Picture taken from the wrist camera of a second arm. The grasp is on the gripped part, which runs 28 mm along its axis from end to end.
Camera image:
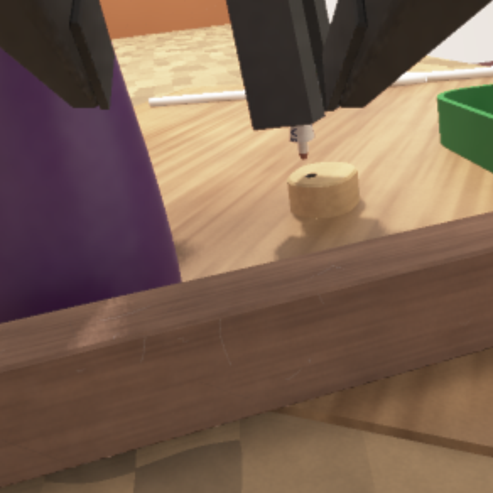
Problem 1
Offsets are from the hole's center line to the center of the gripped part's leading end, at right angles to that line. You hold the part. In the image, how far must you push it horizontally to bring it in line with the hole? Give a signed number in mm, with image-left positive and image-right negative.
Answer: -1.6 mm

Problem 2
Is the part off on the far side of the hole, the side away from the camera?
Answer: No

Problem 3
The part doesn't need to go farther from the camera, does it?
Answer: Yes, it does.
